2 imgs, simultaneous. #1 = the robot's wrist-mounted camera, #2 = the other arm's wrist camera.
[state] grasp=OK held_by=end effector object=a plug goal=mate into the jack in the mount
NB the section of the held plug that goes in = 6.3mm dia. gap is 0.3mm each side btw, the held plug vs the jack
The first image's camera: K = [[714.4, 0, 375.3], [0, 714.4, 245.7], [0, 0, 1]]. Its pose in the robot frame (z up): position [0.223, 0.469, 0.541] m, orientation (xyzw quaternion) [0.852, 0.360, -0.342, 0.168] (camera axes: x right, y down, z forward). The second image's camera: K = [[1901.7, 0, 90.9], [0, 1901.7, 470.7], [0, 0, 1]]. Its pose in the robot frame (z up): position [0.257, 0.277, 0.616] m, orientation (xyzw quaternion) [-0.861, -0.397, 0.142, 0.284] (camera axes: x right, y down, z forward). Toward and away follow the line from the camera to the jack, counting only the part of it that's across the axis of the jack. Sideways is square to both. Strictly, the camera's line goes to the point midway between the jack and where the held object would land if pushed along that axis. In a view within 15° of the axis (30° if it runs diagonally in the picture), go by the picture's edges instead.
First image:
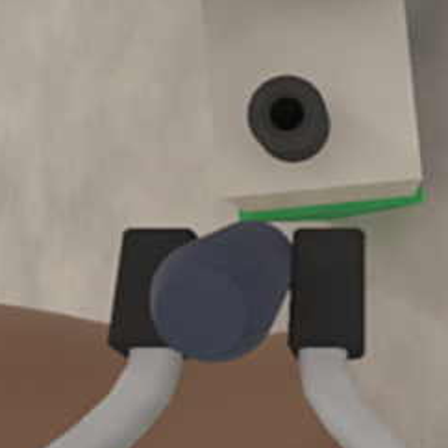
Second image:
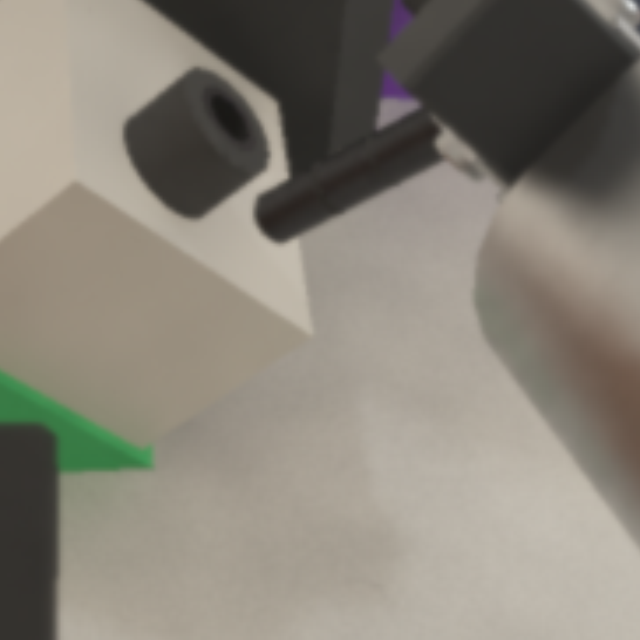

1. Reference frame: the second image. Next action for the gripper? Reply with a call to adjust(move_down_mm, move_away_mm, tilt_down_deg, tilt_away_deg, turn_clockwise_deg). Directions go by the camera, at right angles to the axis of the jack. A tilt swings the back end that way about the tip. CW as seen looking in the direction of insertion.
adjust(-12.5, 23.1, -7, 5, 0)
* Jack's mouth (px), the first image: [286, 114]
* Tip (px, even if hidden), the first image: [271, 244]
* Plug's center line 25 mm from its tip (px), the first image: [255, 259]
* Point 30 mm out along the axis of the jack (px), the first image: [262, 70]
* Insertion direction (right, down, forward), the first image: [0.00, 0.04, 1.00]
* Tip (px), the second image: [265, 222]
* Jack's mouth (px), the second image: [229, 118]
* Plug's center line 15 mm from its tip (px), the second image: [371, 166]
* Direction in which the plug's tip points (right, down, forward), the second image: [-0.72, 0.33, 0.62]
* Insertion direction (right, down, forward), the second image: [-0.69, 0.46, 0.56]
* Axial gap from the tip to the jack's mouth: 7 mm
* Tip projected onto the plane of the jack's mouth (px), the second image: [223, 252]
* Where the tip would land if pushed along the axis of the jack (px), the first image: [276, 245]
